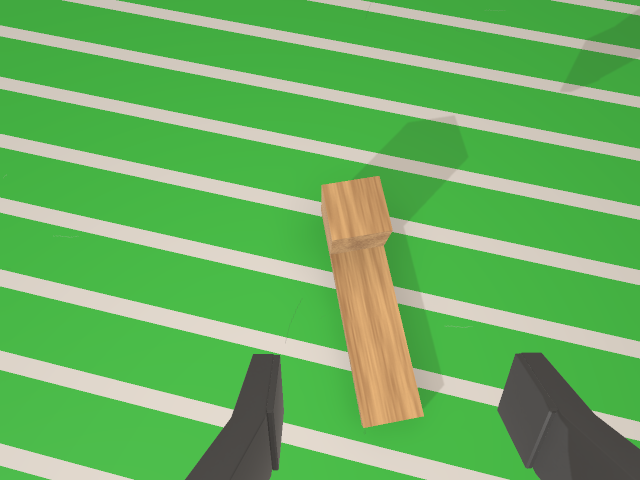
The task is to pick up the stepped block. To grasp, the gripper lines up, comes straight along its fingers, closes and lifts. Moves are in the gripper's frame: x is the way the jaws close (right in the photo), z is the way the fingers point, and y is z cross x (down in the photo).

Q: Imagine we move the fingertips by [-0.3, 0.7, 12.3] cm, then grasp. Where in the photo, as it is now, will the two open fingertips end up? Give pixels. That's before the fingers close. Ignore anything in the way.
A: [295, 225] and [404, 224]

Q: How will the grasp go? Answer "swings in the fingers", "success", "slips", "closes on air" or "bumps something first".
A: success
